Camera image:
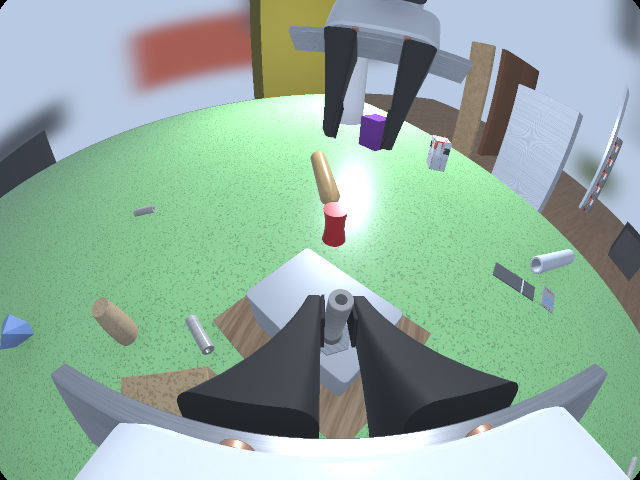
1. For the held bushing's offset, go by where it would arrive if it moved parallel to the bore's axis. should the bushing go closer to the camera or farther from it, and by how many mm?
farther from the camera, 1 mm
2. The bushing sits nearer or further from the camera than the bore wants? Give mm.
Nearer, 1 mm.
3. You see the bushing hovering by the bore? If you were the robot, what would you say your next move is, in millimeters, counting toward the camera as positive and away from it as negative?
-1 mm
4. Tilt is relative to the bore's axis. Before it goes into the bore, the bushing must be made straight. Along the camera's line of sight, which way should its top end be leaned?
Away from the camera
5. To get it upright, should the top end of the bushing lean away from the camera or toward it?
away
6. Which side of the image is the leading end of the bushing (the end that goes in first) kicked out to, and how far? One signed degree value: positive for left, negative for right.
4°
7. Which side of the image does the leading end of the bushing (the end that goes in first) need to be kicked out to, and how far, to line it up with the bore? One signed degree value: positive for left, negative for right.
-4°
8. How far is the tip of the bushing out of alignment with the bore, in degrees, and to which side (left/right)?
4 degrees, left
